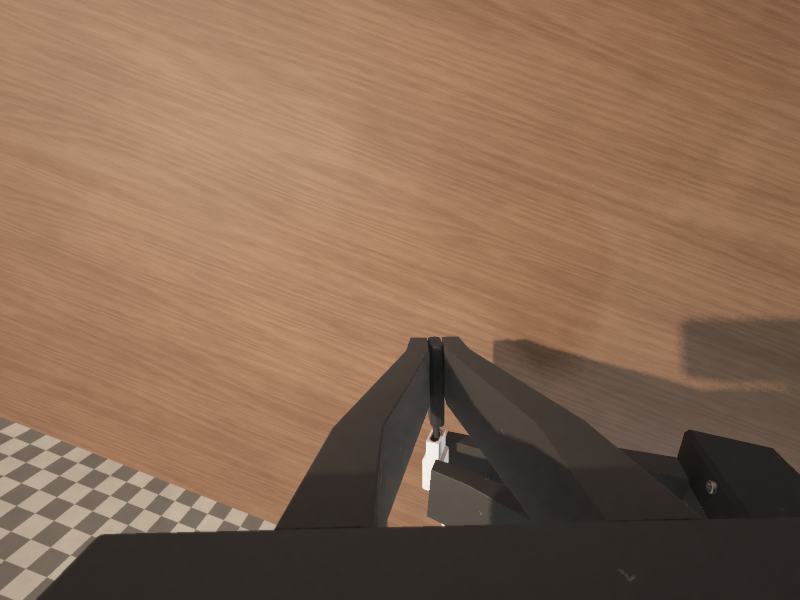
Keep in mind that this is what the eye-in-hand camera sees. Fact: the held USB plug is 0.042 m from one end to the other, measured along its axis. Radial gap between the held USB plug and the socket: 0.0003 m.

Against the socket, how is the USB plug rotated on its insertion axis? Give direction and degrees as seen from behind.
Anticlockwise 23°
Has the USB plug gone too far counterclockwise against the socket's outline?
Yes
